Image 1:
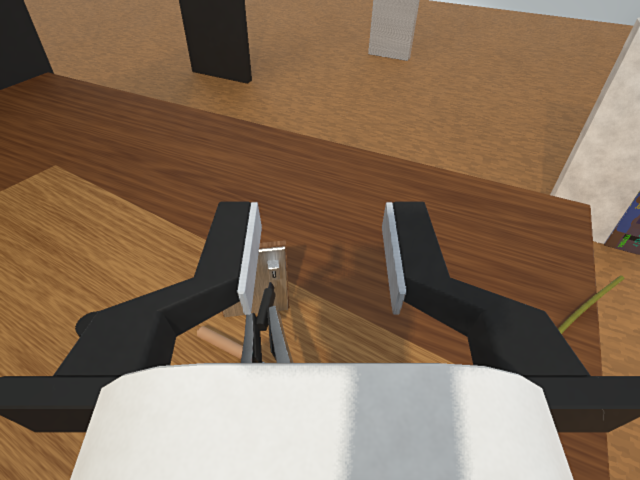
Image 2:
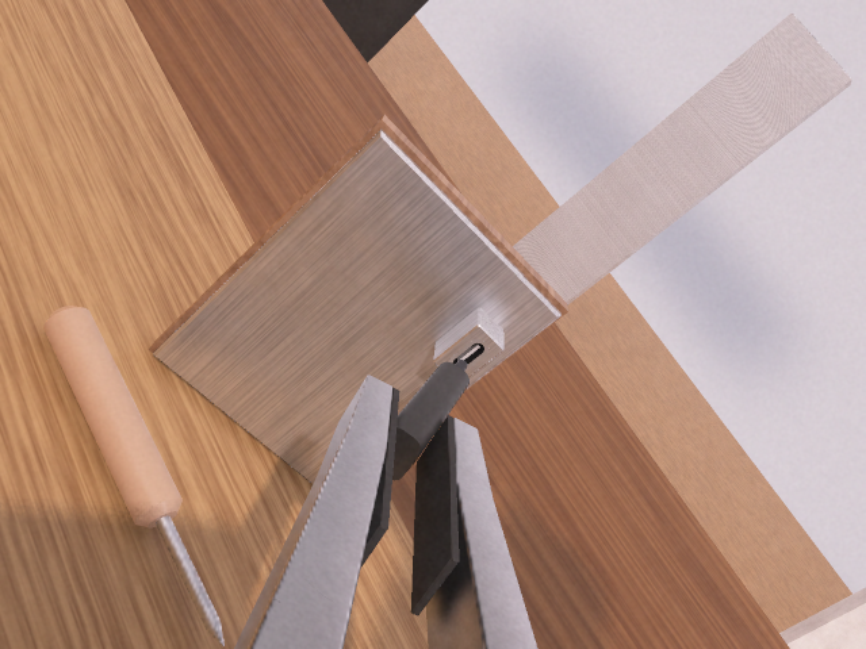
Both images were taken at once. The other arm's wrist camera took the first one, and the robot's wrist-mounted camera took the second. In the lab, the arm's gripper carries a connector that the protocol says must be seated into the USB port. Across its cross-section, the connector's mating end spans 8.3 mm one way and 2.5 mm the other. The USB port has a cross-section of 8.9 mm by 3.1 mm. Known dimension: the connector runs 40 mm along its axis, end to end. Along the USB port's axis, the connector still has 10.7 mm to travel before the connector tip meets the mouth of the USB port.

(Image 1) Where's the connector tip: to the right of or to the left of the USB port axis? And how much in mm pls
2.8 mm left
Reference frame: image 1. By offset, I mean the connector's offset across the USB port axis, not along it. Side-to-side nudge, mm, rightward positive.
2.8 mm
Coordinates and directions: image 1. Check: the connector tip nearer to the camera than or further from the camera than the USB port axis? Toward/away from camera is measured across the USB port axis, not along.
further
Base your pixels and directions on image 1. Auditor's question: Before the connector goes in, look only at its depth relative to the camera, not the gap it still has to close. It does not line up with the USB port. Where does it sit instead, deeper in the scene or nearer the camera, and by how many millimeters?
Deeper in the scene, 1.0 mm
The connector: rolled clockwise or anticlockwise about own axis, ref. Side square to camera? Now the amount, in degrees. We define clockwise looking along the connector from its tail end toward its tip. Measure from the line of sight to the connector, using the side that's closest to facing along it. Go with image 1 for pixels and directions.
Unclear from this view: somewhere between 7.0 degrees anticlockwise and 42.0 degrees anticlockwise. I'd look again from closer, or from another side.
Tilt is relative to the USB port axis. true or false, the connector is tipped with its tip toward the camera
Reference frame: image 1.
true
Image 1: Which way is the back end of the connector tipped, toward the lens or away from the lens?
Away from the lens
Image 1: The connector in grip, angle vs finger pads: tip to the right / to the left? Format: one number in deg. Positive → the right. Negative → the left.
+17.5
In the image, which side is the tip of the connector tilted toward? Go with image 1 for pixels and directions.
Right
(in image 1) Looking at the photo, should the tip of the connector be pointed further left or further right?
It should be pointed further left.
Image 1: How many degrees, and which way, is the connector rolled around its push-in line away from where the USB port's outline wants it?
16.2° counterclockwise.
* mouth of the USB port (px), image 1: [274, 274]
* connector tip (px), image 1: [271, 285]
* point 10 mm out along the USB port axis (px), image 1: [275, 283]
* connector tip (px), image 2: [455, 374]
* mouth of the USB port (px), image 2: [468, 356]
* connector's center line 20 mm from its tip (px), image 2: [429, 409]
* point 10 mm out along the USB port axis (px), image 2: [467, 378]
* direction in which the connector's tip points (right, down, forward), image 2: [0.29, -0.30, 0.91]
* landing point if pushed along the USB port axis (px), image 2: [457, 350]
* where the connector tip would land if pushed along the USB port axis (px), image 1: [270, 275]
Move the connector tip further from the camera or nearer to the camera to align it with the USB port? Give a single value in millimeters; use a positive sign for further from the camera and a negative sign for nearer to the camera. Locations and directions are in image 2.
+1.2
